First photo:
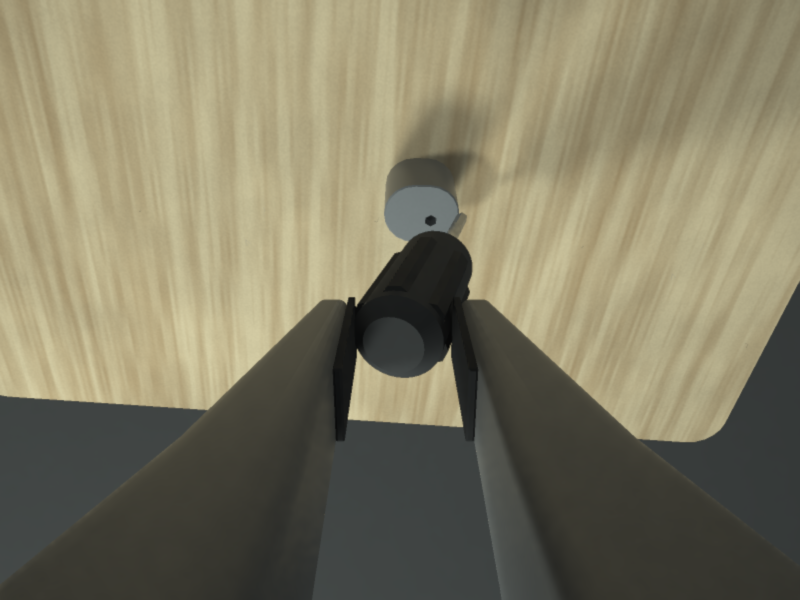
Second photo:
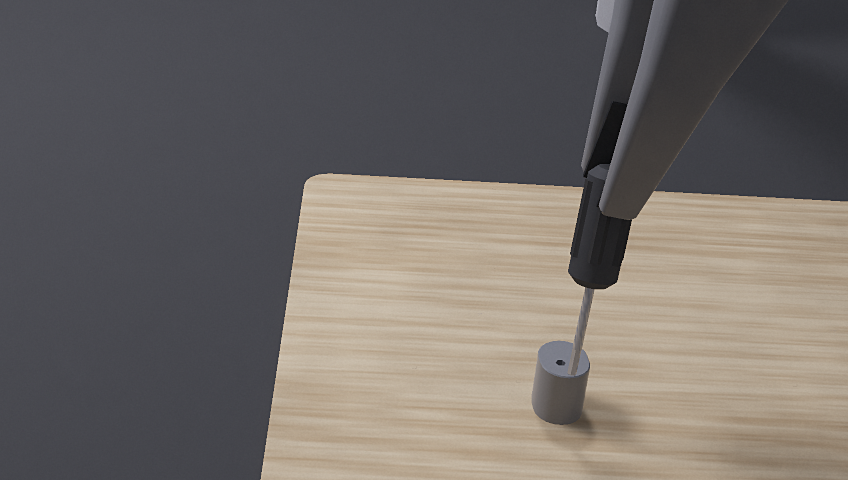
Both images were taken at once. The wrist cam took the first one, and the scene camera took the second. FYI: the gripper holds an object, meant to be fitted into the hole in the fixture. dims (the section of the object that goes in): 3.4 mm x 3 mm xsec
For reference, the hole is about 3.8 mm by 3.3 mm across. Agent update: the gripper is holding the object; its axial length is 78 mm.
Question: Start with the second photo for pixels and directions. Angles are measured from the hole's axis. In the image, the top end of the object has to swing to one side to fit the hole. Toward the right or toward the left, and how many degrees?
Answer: Toward the left, 2°
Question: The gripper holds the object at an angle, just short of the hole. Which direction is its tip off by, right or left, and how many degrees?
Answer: Left, 2 degrees
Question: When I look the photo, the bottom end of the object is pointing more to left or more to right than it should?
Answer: left
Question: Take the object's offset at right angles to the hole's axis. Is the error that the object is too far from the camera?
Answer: No
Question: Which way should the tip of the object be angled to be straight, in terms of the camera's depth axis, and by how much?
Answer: Away from the camera, 16°
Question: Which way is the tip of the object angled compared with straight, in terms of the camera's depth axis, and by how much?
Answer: Toward the camera, 16°
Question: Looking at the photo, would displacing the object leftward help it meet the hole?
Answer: Yes
